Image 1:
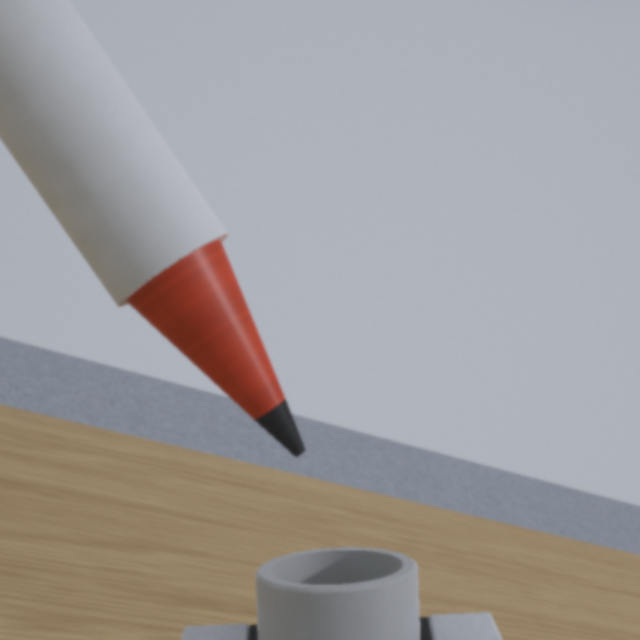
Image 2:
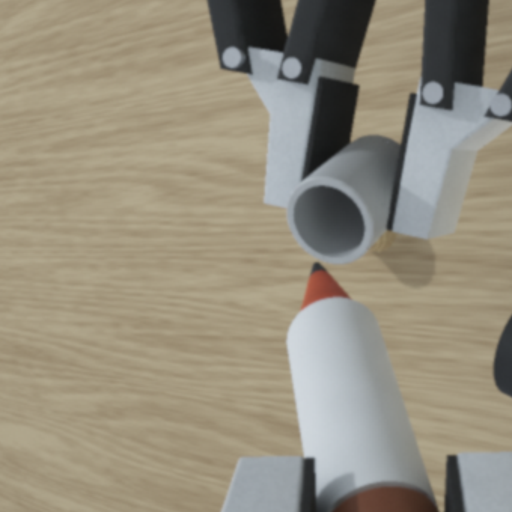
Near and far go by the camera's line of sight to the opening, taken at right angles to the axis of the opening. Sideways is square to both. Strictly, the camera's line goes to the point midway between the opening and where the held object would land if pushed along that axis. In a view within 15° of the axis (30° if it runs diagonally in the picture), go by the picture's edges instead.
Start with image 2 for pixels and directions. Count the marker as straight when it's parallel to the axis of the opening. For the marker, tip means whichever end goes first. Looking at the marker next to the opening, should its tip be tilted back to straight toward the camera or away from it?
Its tip should be tilted back toward the camera.
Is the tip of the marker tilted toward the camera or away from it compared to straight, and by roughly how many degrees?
Away from the camera, 22.8°
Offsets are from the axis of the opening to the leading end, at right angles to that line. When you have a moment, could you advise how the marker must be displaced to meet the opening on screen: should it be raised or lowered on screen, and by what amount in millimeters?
Raised, 4.8 mm
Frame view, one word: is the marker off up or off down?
down
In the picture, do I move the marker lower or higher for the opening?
Move it higher in the picture.
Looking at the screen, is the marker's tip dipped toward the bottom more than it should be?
No
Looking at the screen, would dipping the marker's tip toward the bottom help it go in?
Yes
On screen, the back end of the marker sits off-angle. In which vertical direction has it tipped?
Down
